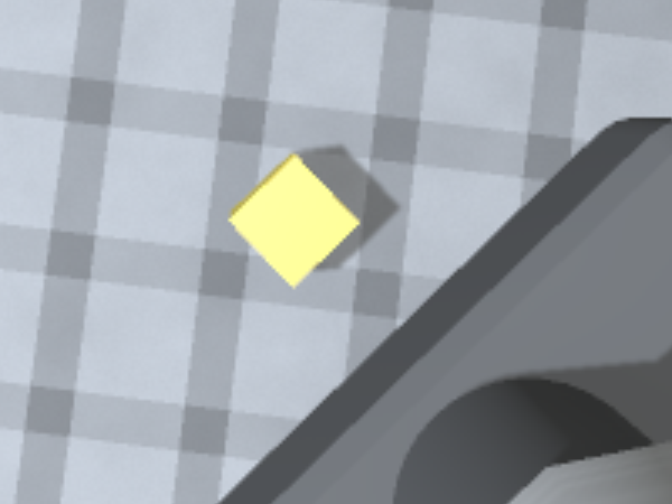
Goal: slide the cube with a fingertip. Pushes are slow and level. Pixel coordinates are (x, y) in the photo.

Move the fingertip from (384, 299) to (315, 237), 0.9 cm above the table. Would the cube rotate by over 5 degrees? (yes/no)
no
